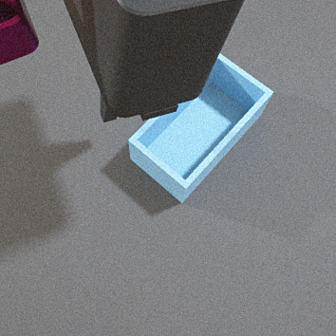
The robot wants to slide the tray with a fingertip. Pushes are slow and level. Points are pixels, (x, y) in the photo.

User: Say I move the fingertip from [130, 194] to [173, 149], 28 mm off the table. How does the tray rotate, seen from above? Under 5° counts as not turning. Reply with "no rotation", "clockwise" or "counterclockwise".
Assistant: no rotation
